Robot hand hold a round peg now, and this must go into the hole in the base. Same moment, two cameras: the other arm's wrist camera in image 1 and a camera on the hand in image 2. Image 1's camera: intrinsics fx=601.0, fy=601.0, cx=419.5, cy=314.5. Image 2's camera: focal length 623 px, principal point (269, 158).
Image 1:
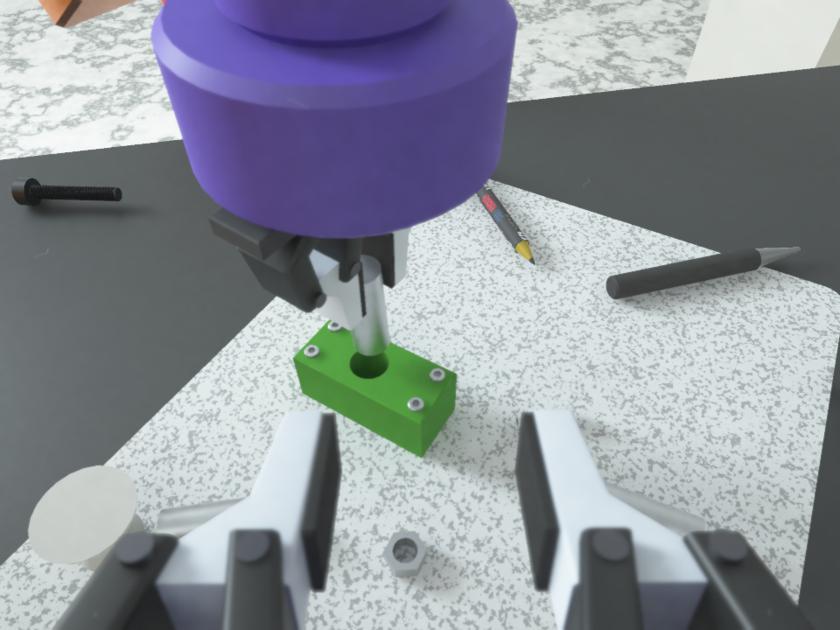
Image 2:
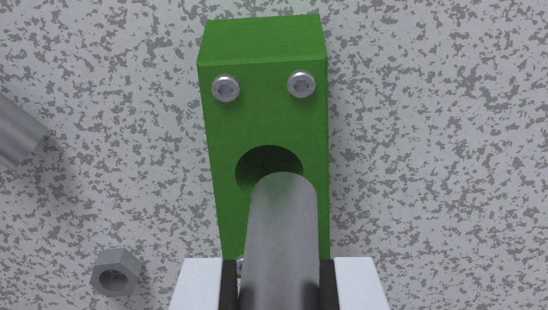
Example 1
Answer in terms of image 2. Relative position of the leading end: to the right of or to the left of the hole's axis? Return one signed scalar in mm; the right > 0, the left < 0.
3.1

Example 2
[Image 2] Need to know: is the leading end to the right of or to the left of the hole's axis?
Right

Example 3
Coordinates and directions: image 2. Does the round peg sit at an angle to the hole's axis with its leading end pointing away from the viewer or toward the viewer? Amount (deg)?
0.0°

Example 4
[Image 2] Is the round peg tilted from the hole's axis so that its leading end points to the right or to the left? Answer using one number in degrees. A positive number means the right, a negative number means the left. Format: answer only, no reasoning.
2.6

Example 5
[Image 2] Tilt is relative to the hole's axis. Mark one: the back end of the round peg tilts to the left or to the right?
left
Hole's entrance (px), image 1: (369, 362)
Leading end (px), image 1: (371, 340)
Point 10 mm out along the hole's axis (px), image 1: (367, 346)
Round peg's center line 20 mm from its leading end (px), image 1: (366, 306)
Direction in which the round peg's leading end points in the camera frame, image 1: [0.04, 0.64, 0.77]
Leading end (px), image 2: (284, 199)
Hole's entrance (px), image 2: (269, 174)
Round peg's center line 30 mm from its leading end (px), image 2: (279, 304)
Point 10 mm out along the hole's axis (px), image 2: (269, 200)
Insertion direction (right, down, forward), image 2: [0.00, -0.53, 0.85]
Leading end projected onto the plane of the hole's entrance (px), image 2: (283, 172)
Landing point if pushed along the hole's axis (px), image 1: (373, 357)
